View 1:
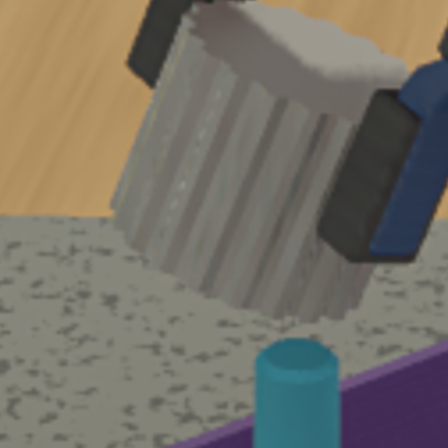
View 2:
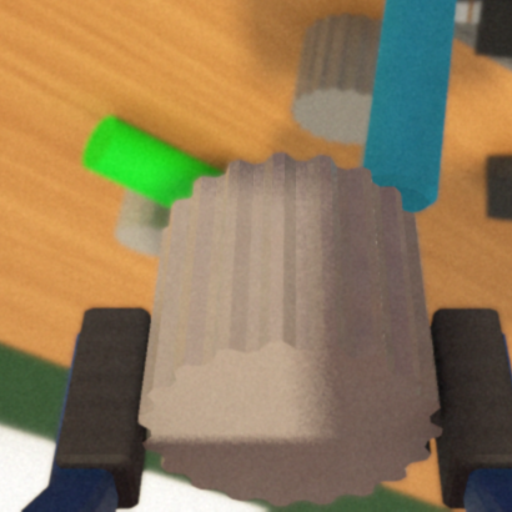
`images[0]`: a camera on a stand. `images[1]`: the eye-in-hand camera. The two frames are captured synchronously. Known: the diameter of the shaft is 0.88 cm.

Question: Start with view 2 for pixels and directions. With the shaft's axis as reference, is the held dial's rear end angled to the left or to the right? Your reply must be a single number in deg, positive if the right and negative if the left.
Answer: +8.1

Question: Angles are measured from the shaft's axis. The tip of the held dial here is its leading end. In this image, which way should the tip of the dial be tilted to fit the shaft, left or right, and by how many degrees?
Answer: Right, 8.1 degrees

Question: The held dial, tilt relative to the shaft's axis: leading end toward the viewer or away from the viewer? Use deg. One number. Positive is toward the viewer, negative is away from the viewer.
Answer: -19.1

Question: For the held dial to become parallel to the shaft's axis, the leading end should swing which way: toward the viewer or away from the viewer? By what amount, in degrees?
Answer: 19.1 deg toward

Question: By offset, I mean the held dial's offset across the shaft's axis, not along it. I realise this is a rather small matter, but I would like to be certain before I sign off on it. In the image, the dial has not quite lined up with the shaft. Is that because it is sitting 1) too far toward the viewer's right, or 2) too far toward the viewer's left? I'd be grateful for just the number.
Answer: 2

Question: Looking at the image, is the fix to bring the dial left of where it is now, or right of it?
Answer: The fix is to bring it right.

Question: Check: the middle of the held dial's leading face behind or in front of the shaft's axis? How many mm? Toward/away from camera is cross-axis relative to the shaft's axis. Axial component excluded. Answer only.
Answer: 0 mm

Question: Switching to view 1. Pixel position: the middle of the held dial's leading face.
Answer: (234, 252)

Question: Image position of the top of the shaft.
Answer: (297, 354)

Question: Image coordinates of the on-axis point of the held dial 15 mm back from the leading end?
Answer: (285, 128)

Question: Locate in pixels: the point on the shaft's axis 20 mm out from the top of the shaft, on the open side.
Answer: (299, 181)

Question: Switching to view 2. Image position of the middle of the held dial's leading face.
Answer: (291, 245)

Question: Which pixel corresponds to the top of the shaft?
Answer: (397, 200)

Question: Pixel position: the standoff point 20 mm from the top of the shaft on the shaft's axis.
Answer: (377, 375)

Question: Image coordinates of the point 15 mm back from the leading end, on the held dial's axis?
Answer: (290, 360)

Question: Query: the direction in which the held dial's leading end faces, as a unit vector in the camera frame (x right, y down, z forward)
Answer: [-0.01, -0.68, 0.73]

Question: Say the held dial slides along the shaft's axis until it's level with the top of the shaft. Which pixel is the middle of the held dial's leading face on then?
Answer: (301, 187)

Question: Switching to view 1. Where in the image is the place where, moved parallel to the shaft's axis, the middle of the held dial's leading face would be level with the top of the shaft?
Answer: (233, 312)
